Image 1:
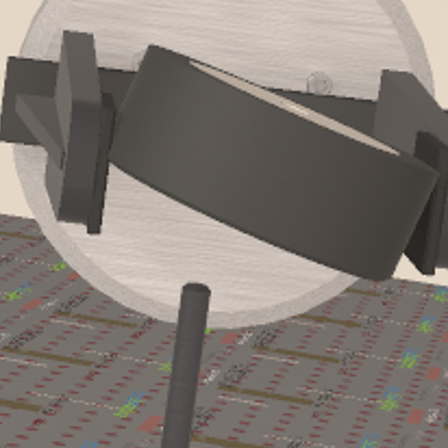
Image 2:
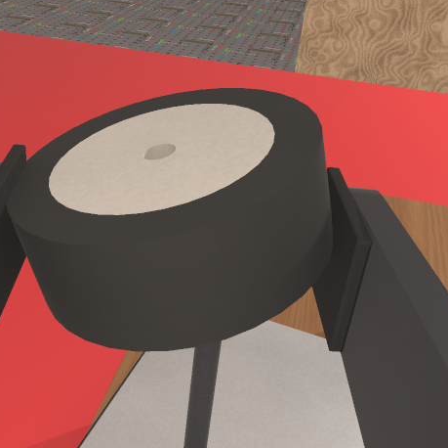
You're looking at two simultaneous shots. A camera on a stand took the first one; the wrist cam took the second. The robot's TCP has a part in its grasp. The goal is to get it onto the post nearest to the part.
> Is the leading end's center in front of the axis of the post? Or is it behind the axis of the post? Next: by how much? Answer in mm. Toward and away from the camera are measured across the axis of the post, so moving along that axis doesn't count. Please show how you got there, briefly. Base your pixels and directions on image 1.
Image 1: leading end at [244, 216], post at [197, 284]
Image 2: leading end at [184, 249], post at [210, 321]
Let g be the gap along the axis, d the offset away from image 1's camera, and s the offset to the right in image 1
s ≈ 6.0 mm
In image 1 it looks 11.8 mm out along the axis: 0.98 g + 0.18 d = 11.8
In image 2 it looks 11.5 mm out along the axis: 0.77 g - 0.64 d = 11.5
Solving: g = 12.6 mm, d = -2.9 mm
Final answer: 2.9 mm in front
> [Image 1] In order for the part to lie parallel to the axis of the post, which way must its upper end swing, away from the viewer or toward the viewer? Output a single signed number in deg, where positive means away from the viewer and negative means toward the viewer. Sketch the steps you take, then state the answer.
If it were straight, the part would be seen about 81° from end-on
It's seen about 85° from end-on
Its upper end leans 85 - 81 = 4° away from the viewer, so its leading end points toward the viewer
Final answer: -4
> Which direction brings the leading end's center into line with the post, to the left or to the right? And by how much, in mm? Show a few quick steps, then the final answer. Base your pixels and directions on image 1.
Leading end at [244, 216], post at [197, 284]
Gap along the axis ≈ 12.5 mm
Pushed straight on, it lands at [233, 293]
Its miss has a component of 37.4 px to the right
Scale that way ≈ 6.24 px/mm
Offset = 37.4 / 6.24 = 6.0 mm
Final answer: 6.0 mm left
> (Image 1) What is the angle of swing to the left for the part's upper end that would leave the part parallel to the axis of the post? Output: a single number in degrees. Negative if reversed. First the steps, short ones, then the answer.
Leading end at [244, 216]
10 mm back along its center line: [270, 160]
If it were straight, that would be at [252, 155]
The difference has a component of 17.8 px to the right
At about 6.33 px/mm, that's 17.8 / 6.33 = 2.8 mm
Its upper end leans asin(2.8 / 10) = 16° that way, so its leading end points to the left
Final answer: +16
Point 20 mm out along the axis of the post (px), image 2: [222, 226]
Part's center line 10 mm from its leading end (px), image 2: [172, 200]
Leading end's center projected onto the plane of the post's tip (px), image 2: [179, 306]
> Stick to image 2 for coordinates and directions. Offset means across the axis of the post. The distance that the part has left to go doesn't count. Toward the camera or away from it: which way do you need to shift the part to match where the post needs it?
Toward
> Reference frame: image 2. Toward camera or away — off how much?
3.2 mm away from the camera.
